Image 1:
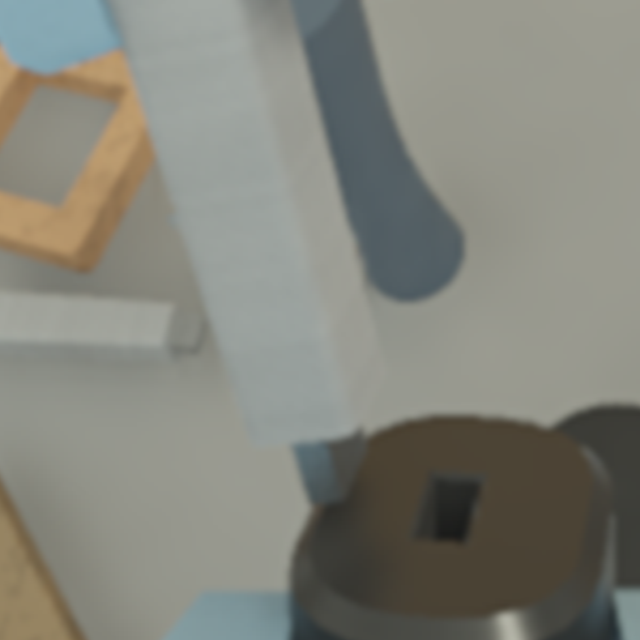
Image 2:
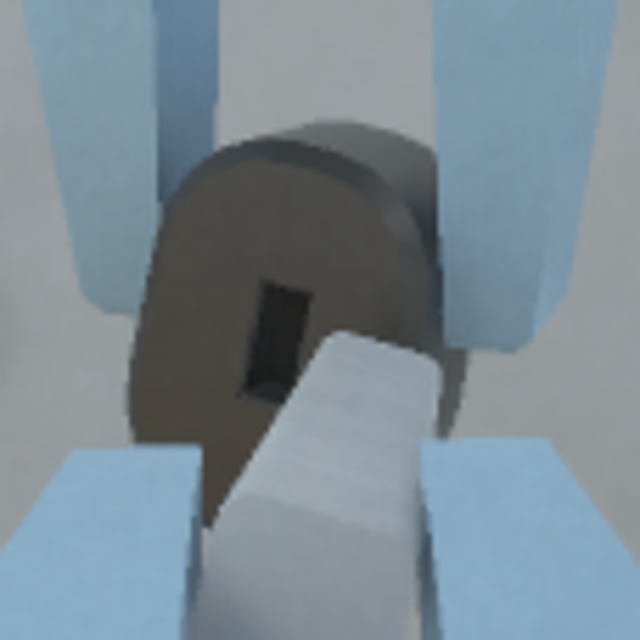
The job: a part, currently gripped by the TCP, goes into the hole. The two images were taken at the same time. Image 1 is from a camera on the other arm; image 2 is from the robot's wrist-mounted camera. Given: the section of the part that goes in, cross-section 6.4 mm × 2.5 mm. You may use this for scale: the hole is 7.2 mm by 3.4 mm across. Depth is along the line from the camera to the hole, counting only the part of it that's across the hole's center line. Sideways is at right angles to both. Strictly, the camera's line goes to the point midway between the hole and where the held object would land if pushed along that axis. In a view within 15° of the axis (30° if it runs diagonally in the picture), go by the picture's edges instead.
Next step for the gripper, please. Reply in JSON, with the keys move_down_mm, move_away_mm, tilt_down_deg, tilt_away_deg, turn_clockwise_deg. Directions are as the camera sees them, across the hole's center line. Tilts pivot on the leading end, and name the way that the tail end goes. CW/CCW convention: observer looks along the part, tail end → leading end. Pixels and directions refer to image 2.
{"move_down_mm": -5.9, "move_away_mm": 5.1, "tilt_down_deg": -7, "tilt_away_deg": 11, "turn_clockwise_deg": -3}
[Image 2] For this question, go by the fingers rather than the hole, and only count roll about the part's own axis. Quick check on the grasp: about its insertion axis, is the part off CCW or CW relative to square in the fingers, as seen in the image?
CW
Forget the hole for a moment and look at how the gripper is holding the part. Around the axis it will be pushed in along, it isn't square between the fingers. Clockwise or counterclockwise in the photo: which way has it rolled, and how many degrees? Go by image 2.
clockwise, 15 degrees
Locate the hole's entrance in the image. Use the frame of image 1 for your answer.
(448, 505)
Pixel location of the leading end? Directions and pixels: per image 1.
(339, 476)
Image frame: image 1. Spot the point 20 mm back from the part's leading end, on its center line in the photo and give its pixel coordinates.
(260, 205)
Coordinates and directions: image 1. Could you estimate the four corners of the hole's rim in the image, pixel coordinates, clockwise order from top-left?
(433, 473), (482, 476), (464, 540), (412, 535)
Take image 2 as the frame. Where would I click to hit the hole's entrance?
(275, 345)
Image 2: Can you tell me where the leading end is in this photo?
(375, 395)
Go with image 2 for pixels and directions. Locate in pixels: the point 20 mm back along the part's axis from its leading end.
(348, 475)
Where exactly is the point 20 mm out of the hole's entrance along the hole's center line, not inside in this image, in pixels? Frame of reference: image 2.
(160, 406)
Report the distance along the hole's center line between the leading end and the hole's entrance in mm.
0.9 mm
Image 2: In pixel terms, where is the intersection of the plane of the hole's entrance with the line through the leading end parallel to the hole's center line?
(379, 393)
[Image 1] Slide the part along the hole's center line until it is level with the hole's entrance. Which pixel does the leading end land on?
(339, 488)
